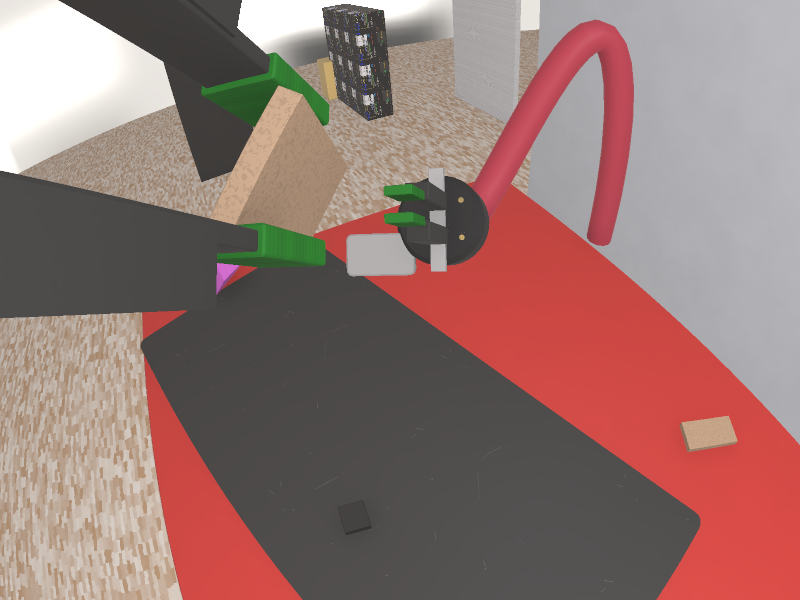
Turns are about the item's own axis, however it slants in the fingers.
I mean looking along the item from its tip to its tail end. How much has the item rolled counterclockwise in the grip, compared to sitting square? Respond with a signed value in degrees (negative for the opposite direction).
+27
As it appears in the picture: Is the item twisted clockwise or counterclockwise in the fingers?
clockwise
